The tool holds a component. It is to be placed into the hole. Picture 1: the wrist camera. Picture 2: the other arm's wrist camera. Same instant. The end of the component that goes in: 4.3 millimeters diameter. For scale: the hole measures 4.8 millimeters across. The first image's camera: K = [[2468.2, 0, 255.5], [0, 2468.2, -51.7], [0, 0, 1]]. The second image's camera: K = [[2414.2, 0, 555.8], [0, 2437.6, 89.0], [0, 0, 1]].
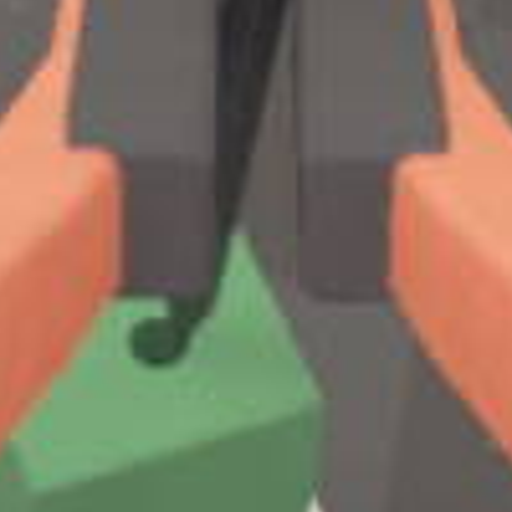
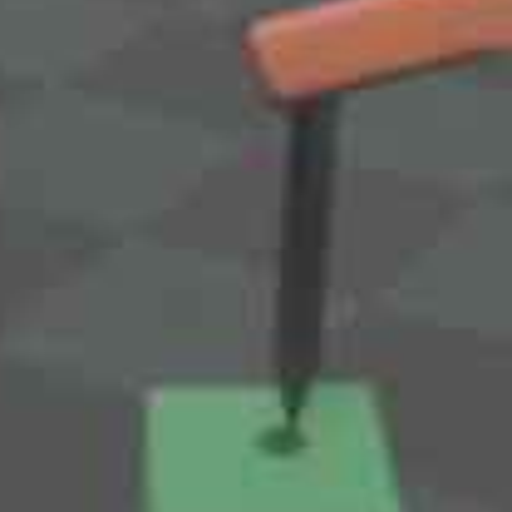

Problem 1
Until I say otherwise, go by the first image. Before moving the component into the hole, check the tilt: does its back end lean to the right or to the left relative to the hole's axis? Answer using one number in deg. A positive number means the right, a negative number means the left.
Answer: 6

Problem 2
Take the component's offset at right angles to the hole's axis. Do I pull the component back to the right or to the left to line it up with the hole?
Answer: left

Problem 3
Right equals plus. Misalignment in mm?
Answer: 1.6 mm

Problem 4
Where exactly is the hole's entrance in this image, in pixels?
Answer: (158, 342)

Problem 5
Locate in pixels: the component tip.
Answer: (180, 344)

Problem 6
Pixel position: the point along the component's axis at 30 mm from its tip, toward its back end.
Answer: (235, 91)

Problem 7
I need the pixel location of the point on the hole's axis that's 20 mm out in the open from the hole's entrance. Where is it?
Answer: (165, 180)

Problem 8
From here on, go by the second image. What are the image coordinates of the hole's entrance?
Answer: (282, 441)

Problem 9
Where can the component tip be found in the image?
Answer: (291, 430)

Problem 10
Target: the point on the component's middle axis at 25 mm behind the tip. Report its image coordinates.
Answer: (309, 168)

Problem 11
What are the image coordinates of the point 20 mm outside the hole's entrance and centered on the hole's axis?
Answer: (292, 241)

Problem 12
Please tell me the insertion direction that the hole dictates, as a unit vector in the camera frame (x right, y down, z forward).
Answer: [-0.09, 0.91, 0.40]

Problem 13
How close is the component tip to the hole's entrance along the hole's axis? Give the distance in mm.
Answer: 0.3 mm

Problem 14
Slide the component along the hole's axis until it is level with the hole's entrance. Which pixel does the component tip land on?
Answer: (291, 433)

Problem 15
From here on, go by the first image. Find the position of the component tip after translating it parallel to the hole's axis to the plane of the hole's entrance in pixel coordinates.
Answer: (180, 346)
